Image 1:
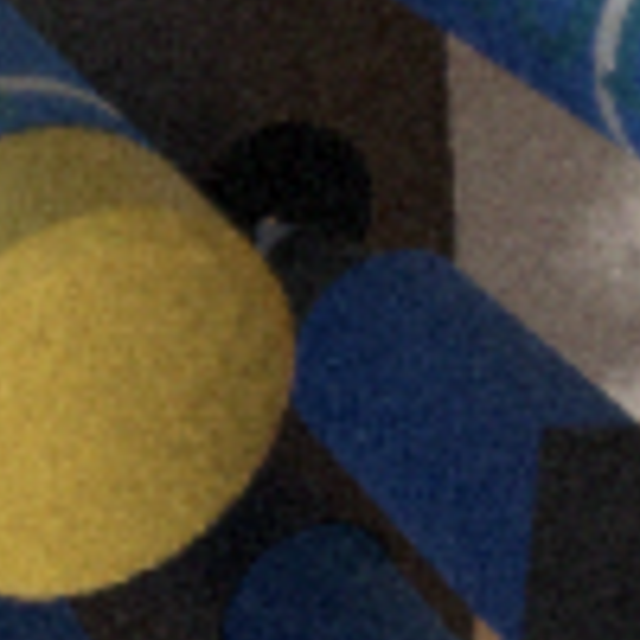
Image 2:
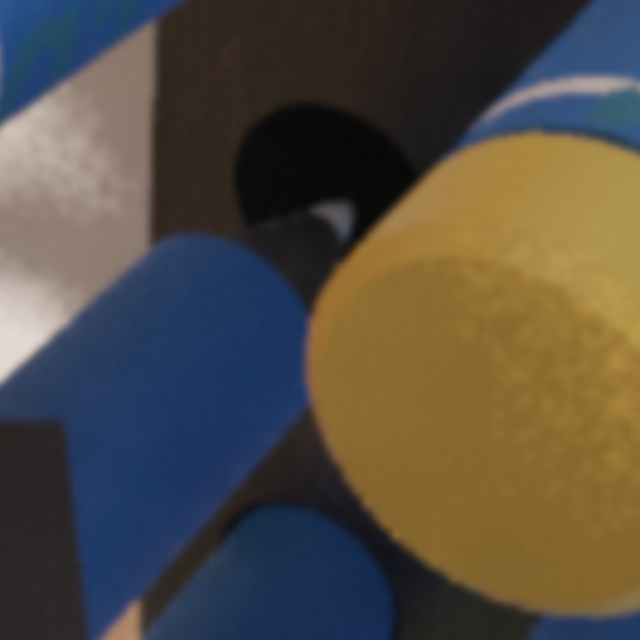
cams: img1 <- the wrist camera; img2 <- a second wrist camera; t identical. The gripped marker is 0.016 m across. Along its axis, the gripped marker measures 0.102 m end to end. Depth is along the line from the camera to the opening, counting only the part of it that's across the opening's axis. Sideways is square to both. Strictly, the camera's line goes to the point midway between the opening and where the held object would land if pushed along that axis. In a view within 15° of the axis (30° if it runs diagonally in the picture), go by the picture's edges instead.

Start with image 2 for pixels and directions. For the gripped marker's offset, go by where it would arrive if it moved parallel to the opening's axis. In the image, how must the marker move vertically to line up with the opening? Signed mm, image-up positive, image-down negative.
+1 mm

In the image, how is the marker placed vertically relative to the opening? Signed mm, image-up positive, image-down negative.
-1 mm

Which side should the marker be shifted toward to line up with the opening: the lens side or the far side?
the far side
